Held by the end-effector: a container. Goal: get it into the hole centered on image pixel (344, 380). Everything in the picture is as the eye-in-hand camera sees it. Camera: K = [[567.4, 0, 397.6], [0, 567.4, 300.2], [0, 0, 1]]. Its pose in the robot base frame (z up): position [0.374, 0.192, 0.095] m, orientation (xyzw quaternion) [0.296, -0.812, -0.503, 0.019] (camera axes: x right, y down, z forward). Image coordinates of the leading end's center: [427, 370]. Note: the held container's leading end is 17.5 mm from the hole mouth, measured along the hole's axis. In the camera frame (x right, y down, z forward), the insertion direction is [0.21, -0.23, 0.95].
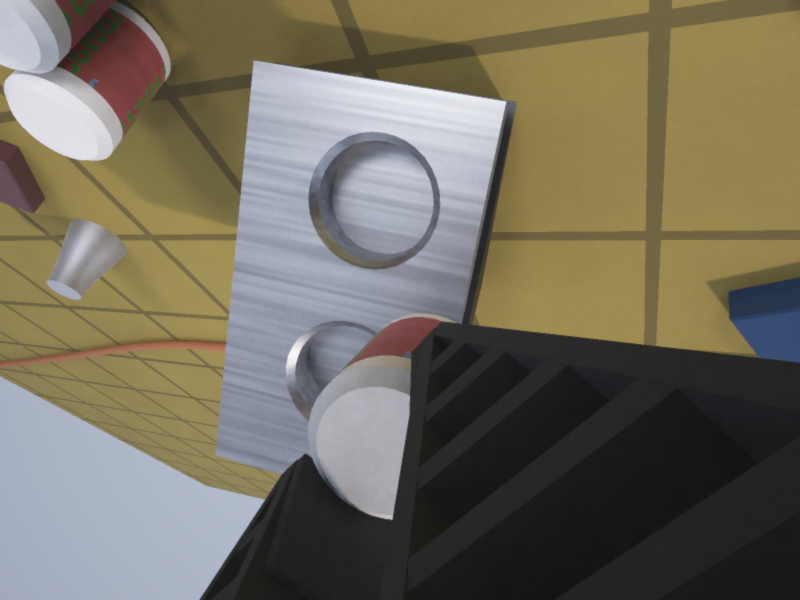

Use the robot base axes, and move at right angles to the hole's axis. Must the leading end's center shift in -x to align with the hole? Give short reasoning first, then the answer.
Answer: Move right ≈ -20.9 mm, along [-0.76, -0.63, -0.12]
Move down in the image ≈ 10.5 mm, along [-0.53, 0.50, 0.69]
x: -20.9 × -0.76 + 10.5 × -0.53 = 10.3 mm
Answer: no
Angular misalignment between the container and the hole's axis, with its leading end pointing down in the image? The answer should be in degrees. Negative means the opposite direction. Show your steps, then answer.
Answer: Leading end at [427, 370]
20 mm back along its center line: [400, 419]
If it were straight, that would be at [405, 419]
The difference has a component of 0.6 px down in the image
At about 6.51 px/mm, that's 0.6 / 6.51 = 0.1 mm
Its back end leans asin(0.1 / 20) = 0° that way
Answer: 0
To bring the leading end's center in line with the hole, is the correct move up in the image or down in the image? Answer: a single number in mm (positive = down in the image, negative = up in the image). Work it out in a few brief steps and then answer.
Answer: Leading end at [427, 370], hole at [344, 380]
Gap along the axis ≈ 17.5 mm
Pushed straight in, it lands at [441, 340]
Its miss has a component of 47.1 px up in the image
Scale that way ≈ 4.5 px/mm
Offset = 47.1 / 4.5 = 10.5 mm
Answer: +10.5
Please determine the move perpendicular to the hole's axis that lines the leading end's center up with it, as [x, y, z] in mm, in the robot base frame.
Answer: [10.4, 18.5, 9.8]
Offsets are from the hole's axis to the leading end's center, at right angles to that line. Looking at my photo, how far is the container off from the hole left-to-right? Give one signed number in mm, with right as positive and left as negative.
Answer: +20.9 mm
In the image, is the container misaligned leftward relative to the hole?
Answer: No
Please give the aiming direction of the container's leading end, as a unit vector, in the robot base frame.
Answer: [-0.40, 0.56, -0.72]
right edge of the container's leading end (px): [478, 374]
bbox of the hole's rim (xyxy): [292, 328, 398, 431]
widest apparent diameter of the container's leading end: 101 px
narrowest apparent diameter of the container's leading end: 92 px
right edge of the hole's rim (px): [398, 385]
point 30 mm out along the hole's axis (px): [290, 446]
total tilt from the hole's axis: 2°
